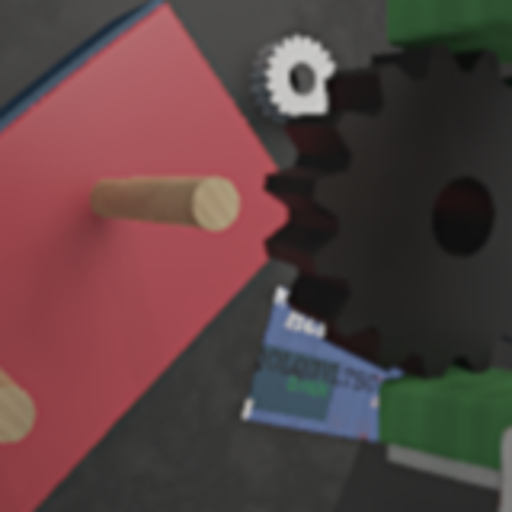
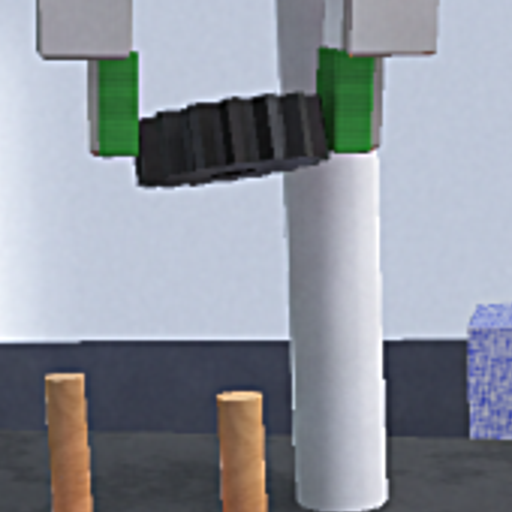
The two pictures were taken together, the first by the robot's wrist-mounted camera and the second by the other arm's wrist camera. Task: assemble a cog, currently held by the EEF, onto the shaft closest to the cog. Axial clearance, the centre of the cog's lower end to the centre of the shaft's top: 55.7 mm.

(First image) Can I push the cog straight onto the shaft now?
Not yet. Tilt the cog's back end 4 degrees toward the top of the picture and 8 degrees to the far side, pivoting on its leading end. Move the cog 0.9 mm toward the bottom of the picture and 1.0 mm to the near side. Then slide it straight on.
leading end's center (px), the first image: [402, 207]
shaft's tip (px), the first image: [216, 203]
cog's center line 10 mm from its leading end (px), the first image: [442, 213]
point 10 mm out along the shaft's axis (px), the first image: [240, 205]
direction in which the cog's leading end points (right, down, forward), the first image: [-0.51, -0.11, 0.85]
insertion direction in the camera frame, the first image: [-0.64, -0.05, 0.77]
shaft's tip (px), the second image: [239, 396]
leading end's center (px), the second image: [233, 173]
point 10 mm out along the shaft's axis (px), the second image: [237, 356]
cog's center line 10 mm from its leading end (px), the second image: [227, 132]
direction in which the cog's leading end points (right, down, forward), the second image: [0.13, 0.99, 0.00]
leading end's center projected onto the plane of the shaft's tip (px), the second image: [243, 396]
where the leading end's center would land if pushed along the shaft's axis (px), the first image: [220, 199]
